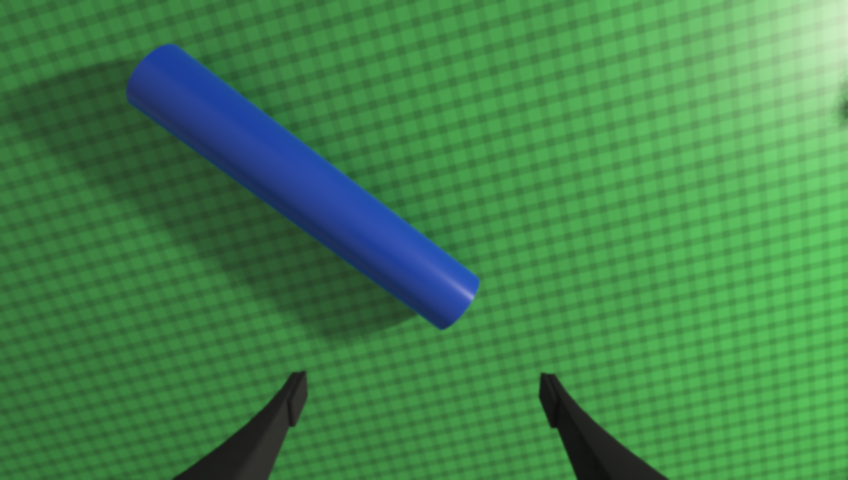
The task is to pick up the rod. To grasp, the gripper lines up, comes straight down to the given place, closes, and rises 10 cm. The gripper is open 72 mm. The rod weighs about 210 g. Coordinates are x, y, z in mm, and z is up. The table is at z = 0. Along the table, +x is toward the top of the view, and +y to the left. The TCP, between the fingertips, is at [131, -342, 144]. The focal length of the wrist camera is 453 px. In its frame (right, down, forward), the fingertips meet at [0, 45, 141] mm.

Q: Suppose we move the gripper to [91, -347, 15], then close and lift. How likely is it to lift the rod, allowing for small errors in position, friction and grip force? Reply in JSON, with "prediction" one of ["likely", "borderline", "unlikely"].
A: {"prediction": "unlikely"}
